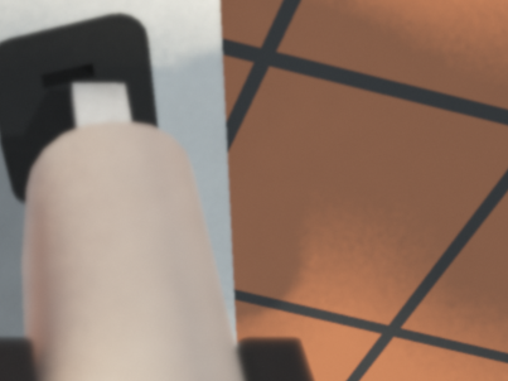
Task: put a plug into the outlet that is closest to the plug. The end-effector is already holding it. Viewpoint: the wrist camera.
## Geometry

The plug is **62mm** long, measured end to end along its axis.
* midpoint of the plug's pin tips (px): (92, 133)
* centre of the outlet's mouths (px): (75, 119)
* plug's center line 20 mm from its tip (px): (104, 231)
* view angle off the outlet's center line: 32°
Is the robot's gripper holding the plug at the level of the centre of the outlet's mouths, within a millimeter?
no
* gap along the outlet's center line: 7.2 mm
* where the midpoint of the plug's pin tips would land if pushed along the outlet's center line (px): (87, 103)
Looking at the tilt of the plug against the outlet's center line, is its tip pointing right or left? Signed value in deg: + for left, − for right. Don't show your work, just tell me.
-1
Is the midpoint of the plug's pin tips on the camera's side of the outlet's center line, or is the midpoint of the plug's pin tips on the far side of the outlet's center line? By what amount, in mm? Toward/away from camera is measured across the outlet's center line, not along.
1.9 mm to the camera's side
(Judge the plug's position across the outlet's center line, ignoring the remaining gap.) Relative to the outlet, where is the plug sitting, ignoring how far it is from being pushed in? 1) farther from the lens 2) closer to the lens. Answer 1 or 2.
2
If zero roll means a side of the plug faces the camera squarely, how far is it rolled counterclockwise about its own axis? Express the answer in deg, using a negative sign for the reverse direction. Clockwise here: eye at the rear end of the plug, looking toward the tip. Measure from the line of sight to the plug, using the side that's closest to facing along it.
-13
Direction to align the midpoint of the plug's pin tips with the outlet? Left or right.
left
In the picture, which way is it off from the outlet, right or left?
right
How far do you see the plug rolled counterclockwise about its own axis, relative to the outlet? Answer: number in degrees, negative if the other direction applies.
-14
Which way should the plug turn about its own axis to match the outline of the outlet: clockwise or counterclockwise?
counterclockwise
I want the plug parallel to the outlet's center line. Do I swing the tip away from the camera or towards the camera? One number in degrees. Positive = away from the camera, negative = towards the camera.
0
